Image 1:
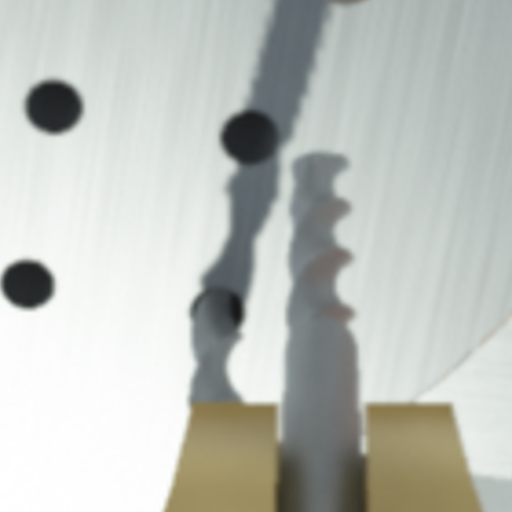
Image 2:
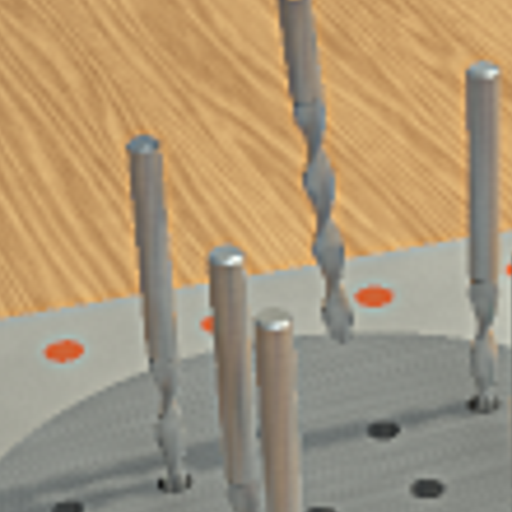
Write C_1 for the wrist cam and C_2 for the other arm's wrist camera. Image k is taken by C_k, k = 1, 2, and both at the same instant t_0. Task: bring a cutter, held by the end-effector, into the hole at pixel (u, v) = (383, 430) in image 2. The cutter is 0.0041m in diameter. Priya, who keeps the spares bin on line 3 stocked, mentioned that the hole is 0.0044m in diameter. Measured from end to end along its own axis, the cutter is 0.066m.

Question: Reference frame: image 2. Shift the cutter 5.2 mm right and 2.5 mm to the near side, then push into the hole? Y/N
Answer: No. Swing the cutter's rear end 4.2° right and 4.4° to the far side, pivoting on its leading end. Then make that move, and guide it straight in.
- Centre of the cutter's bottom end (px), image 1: (320, 164)
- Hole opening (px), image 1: (249, 137)
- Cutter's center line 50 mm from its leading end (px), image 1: (321, 446)
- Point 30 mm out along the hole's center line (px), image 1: (250, 312)
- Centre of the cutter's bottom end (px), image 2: (339, 337)
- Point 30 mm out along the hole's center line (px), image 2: (376, 231)
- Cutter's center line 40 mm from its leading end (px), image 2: (303, 69)
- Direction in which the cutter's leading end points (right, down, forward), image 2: [0.15, 0.78, 0.61]
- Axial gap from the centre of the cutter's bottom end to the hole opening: 13.2 mm
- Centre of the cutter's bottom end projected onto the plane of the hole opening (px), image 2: (343, 421)
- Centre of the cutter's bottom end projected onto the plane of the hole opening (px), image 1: (315, 97)
